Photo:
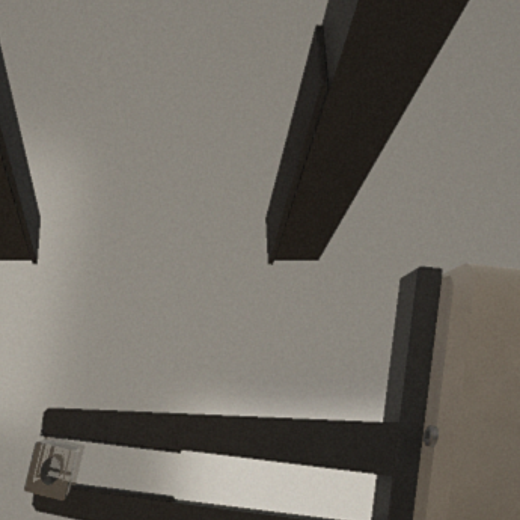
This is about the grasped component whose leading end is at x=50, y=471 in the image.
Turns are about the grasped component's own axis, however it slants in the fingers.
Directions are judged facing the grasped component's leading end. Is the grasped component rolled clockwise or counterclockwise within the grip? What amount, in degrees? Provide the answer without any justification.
Clockwise, 7 deg

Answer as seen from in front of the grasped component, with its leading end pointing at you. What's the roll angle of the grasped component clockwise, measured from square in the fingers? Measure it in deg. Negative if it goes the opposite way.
7

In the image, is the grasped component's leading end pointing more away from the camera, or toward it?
Toward
